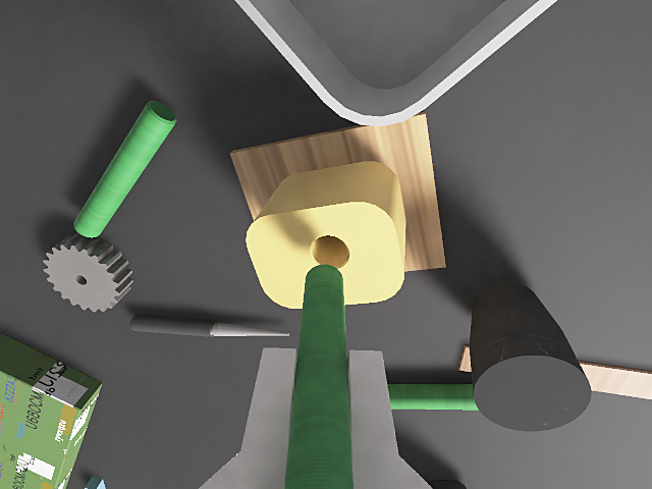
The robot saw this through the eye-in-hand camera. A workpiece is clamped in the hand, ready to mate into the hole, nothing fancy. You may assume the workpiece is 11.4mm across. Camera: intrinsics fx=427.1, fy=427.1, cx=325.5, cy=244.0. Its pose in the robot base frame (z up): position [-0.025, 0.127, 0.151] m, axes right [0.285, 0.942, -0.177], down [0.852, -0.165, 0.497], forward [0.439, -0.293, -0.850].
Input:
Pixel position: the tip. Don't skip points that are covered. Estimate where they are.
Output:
(324, 279)

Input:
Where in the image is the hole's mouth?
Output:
(329, 252)

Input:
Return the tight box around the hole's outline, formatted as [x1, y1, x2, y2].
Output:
[311, 236, 348, 268]

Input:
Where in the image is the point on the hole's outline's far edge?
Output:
(324, 267)

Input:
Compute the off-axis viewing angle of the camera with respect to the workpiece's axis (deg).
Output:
32

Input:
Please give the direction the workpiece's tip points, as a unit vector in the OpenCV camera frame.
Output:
[0.01, -0.46, 0.89]

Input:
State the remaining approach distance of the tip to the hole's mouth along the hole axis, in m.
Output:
0.0087 m

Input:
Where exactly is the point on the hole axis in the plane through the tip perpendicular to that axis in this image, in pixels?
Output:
(324, 267)

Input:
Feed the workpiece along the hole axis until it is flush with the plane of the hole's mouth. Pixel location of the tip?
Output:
(329, 263)

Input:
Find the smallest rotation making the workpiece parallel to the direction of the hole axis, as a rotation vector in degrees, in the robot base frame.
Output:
[10, 0, 0]

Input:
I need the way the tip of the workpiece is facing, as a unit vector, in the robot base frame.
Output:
[0.00, -0.18, -0.98]

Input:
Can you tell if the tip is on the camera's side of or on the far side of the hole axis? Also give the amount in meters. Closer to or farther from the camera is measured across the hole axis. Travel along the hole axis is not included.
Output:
0.0040 m to the far side

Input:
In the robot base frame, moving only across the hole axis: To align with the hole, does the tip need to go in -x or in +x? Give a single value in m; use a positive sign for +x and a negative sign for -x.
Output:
-0.0039

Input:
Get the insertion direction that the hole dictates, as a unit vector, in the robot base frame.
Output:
[0.00, 0.00, -1.00]

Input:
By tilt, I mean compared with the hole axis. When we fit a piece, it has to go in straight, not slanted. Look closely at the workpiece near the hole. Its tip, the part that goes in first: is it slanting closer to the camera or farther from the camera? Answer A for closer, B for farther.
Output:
B

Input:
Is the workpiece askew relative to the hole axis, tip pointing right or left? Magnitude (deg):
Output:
8° left

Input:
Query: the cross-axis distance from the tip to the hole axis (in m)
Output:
0.0041
